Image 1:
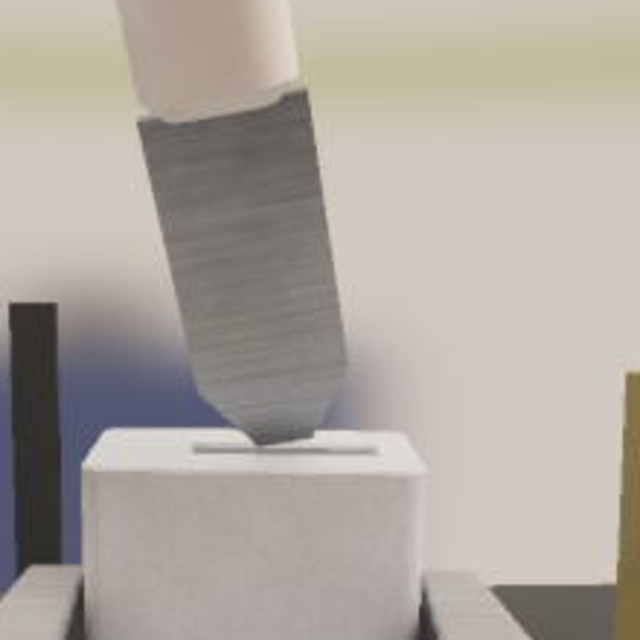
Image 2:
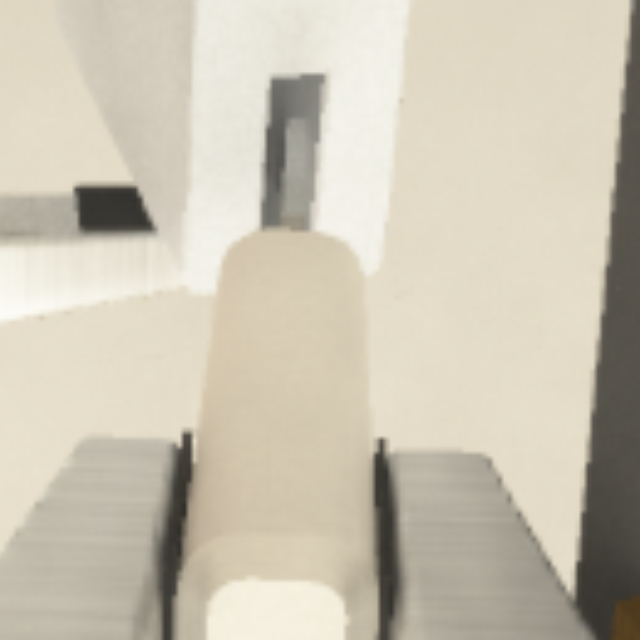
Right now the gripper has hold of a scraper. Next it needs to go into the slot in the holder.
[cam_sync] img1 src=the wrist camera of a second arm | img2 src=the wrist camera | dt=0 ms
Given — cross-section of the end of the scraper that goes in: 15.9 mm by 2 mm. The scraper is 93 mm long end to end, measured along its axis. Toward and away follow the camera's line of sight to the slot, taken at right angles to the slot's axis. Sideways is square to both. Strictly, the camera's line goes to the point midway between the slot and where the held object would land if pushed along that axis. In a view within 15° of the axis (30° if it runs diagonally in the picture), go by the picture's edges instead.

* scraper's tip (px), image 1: (284, 440)
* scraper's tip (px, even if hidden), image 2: (295, 171)
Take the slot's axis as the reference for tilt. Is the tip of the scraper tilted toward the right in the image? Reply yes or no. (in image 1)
yes
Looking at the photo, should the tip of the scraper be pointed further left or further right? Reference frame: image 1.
It should be pointed further left.
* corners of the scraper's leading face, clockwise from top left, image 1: (258, 442), (311, 433), (312, 438), (258, 447)
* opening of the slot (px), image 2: (292, 165)
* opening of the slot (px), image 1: (282, 448)
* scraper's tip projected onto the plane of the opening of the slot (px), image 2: (293, 167)
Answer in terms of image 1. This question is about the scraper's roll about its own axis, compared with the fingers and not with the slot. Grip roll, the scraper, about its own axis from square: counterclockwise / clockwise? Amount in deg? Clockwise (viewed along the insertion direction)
0°
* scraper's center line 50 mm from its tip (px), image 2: (287, 370)
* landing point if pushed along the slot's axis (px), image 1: (284, 448)
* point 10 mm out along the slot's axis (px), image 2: (323, 215)
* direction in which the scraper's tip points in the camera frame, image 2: [0.03, -0.42, 0.91]
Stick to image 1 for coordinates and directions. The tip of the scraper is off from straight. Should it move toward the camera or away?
toward
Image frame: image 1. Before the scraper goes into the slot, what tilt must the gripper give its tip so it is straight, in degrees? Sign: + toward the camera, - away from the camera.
+19°
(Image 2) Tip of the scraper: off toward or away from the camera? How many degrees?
Away, 19°
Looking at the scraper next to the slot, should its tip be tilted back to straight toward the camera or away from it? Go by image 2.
Its tip should be tilted back toward the camera.
